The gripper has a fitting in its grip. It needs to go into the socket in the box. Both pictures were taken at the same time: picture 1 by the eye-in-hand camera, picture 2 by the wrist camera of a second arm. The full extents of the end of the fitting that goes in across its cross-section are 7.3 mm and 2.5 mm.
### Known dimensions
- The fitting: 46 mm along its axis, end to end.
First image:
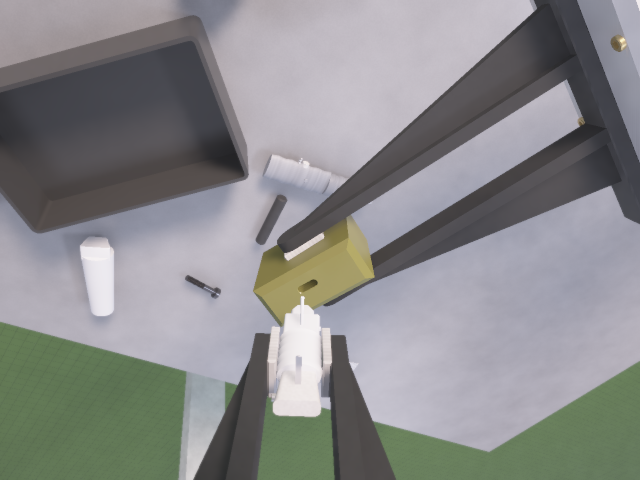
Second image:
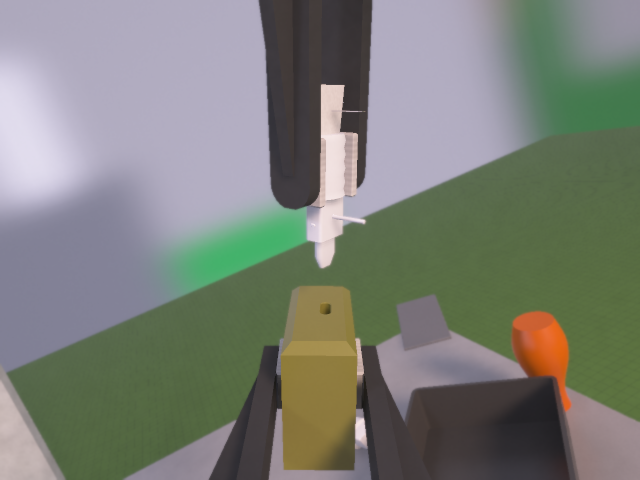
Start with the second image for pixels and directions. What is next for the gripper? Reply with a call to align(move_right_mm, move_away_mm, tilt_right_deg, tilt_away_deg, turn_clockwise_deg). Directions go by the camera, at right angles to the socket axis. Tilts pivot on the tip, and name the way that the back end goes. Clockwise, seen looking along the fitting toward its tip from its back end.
align(0.2, -1.6, 0, 1, -34)

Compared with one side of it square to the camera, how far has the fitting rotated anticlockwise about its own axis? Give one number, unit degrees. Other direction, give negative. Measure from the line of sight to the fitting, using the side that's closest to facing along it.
-34.5

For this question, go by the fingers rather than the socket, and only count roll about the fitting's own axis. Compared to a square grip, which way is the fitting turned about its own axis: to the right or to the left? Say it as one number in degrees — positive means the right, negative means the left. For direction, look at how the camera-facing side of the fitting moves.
0.0

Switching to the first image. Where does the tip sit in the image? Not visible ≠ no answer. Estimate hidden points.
(302, 306)

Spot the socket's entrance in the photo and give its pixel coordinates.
(307, 286)

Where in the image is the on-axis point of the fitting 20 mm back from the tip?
(300, 343)

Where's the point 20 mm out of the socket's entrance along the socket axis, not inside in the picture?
(305, 318)

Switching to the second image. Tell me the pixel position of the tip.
(324, 265)

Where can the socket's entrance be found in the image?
(325, 308)

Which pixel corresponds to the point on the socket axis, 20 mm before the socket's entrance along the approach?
(325, 237)

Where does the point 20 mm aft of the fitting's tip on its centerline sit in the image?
(325, 192)

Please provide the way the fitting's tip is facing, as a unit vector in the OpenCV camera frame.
[0.00, 0.96, 0.29]

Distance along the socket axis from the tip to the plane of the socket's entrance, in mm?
12 mm

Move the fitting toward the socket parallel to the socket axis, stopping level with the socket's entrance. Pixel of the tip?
(324, 305)

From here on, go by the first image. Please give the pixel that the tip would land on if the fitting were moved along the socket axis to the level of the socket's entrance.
(304, 289)
